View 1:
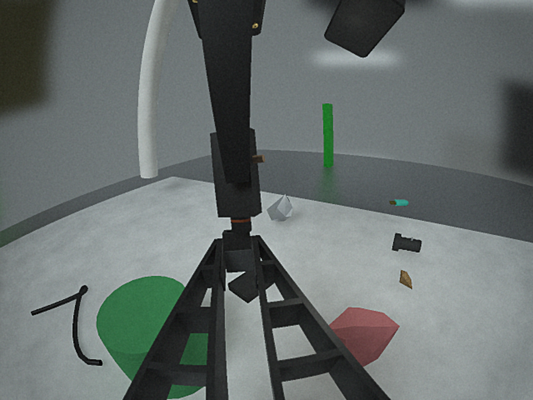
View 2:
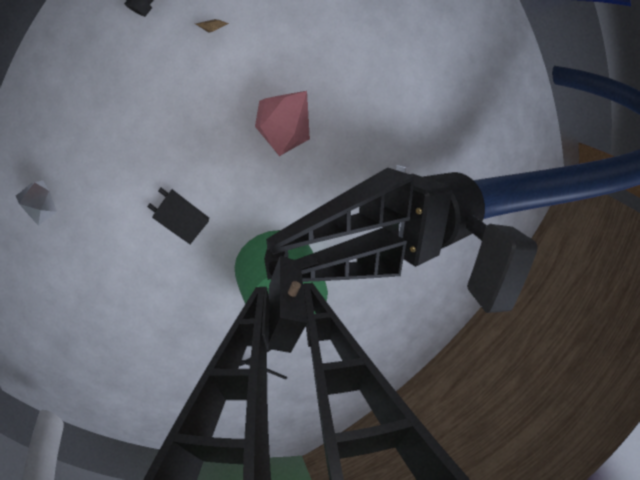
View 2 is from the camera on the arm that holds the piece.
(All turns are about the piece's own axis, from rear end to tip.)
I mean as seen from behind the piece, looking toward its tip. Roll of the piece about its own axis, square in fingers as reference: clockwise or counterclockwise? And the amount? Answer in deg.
Clockwise, 24°

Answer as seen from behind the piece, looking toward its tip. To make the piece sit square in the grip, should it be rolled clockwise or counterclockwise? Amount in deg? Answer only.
Counterclockwise, 24°
